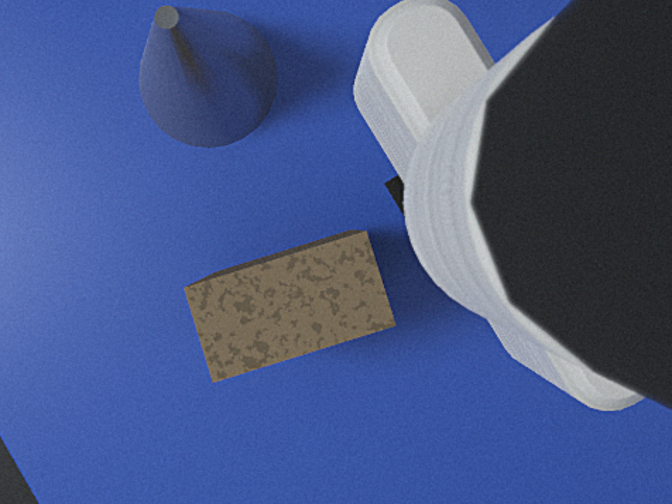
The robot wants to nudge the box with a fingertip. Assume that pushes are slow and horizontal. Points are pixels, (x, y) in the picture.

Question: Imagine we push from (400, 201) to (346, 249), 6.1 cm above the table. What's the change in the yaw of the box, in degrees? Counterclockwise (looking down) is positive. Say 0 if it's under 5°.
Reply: 0
